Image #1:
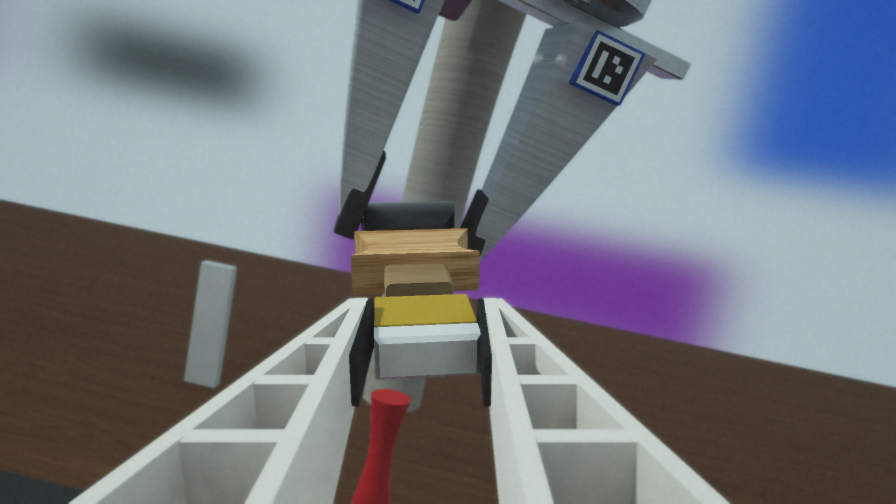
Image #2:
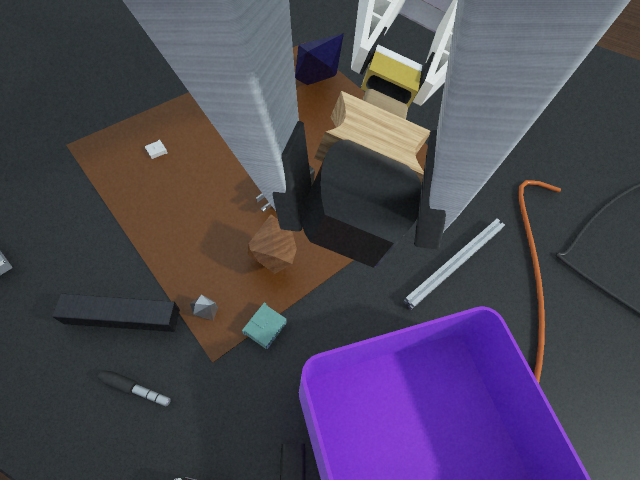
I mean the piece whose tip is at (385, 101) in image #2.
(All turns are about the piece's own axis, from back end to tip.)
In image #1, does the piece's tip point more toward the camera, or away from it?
toward

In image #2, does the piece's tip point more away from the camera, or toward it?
away

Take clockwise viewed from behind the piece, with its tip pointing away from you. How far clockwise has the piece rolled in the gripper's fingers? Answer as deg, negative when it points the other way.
+23.2
